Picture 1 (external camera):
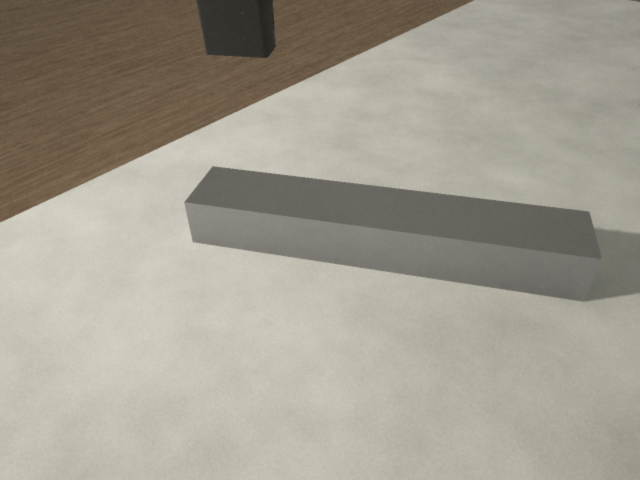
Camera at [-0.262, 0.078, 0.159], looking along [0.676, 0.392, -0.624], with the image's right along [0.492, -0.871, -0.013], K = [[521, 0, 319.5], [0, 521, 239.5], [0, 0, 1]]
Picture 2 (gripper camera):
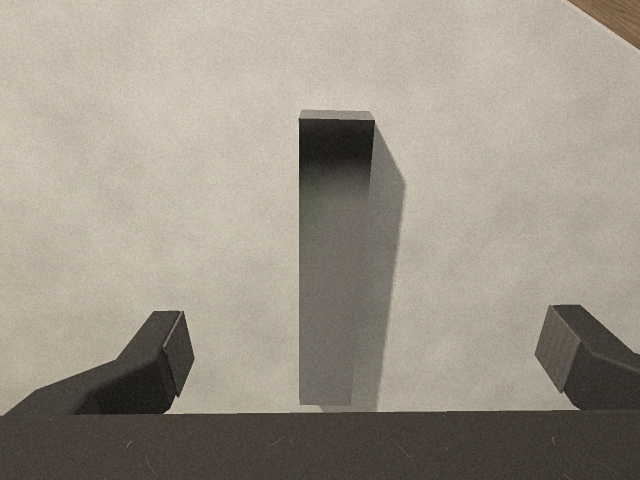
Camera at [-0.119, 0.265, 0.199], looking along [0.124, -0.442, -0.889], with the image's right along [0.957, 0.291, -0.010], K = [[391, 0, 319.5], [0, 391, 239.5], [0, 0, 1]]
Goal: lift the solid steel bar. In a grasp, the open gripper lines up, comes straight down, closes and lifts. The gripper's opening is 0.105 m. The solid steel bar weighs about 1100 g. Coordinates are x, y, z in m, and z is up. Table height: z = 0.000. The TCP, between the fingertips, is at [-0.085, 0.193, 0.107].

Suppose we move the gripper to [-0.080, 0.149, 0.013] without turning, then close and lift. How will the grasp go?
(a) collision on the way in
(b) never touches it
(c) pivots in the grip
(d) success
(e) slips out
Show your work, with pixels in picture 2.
Open fingertips: [237, 281] and [422, 278]
Their height above the table: 0.013 m
Way in: clear.
The fingers overlap it by 0.011 m from their tips.
Width at the pads: 0.033 m
Once gripped, the pads press on it head-on.
Weight: about 1100 g
Center of mass: [329, 278], 0.001 m horizontally from the middle of where it's gripped
The pads can hold that.
Answer: d
